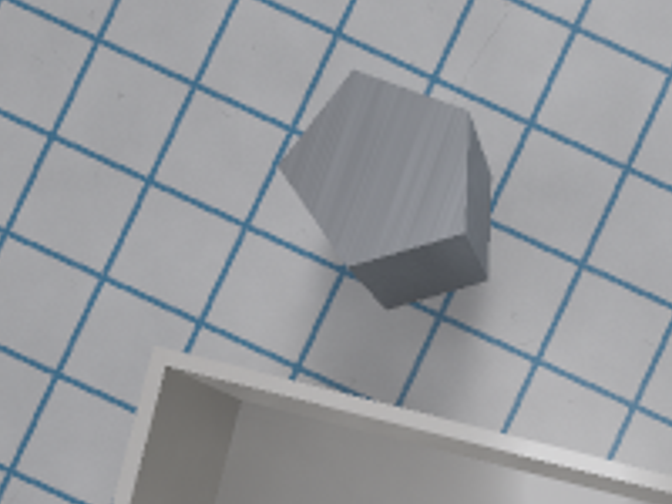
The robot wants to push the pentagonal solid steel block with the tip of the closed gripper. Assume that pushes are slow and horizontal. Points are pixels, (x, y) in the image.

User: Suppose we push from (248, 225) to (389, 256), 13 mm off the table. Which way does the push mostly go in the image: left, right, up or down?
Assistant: right

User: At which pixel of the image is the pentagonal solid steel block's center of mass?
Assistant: (401, 199)

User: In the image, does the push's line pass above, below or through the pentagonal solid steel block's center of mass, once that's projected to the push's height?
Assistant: Below it

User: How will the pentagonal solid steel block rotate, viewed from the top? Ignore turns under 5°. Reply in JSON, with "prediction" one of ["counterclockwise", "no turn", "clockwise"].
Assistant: {"prediction": "counterclockwise"}
